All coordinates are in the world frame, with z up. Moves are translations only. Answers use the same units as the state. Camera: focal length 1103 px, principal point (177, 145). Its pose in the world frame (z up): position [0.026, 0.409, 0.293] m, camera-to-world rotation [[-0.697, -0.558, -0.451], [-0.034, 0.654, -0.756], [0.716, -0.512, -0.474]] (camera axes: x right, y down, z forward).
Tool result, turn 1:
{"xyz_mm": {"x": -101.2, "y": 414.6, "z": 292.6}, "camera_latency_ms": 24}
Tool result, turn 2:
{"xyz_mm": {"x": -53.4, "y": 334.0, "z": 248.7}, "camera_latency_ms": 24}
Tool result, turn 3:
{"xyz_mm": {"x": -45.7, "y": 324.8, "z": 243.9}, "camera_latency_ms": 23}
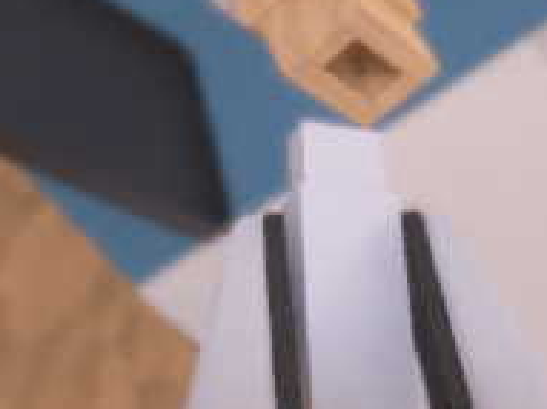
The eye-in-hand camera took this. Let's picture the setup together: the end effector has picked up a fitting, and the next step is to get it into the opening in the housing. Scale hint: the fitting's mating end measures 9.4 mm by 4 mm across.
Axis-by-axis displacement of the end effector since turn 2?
{"x": 7.7, "y": -9.2, "z": -4.8}
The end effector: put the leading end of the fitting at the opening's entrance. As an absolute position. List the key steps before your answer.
Now at {"x": -45.7, "y": 324.8, "z": 243.9}
Move by {"x": -2.4, "y": -10.5, "z": 3.6}
x: -45.7 - 2.4 = -48.1
y: 324.8 - 10.5 = 314.3
z: 243.9 + 3.6 = 247.5
So: {"x": -48.1, "y": 314.3, "z": 247.5}
